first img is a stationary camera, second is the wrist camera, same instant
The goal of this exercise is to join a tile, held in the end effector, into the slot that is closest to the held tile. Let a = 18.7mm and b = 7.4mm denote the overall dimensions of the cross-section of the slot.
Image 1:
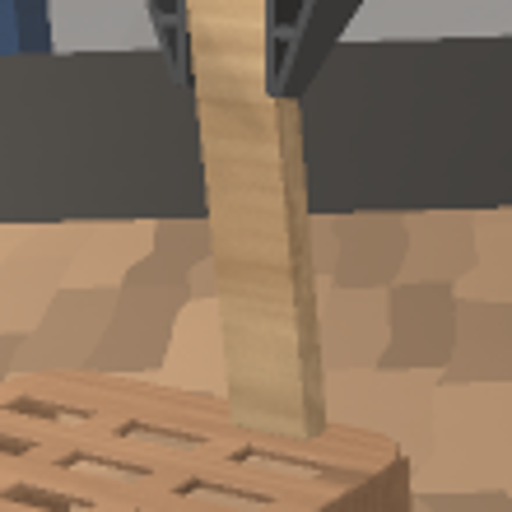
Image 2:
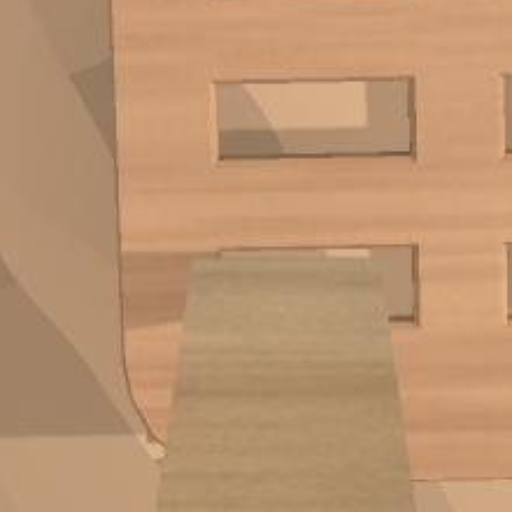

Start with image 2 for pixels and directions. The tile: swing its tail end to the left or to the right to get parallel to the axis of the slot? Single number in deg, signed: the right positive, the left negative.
-1
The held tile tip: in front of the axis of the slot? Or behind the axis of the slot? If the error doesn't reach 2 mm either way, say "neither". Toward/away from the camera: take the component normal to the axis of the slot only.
In front
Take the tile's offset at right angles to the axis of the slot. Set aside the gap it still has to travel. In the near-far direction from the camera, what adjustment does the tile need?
Move it farther from the camera.
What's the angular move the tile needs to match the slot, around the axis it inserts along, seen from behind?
2 degrees counterclockwise
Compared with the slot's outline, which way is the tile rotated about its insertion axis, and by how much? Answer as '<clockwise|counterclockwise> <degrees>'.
clockwise 2
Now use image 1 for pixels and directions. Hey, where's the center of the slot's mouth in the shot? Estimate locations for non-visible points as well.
[279, 460]
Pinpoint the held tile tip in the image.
[279, 428]
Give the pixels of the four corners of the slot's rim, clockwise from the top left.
[227, 458], [251, 444], [332, 462], [308, 476]
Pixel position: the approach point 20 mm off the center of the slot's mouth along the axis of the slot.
[271, 357]
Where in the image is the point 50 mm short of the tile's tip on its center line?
[252, 157]
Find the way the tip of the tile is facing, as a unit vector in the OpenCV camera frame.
[0.08, 0.87, 0.49]
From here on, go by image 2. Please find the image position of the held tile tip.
[286, 288]
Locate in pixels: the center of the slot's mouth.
[317, 288]
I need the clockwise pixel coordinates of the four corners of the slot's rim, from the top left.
[220, 253], [412, 249], [414, 324], [222, 327]
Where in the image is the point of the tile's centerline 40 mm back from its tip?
[286, 480]
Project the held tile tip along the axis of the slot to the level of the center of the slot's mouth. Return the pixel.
[287, 259]
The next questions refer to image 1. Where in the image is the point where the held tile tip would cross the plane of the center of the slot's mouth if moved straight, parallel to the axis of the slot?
[282, 468]
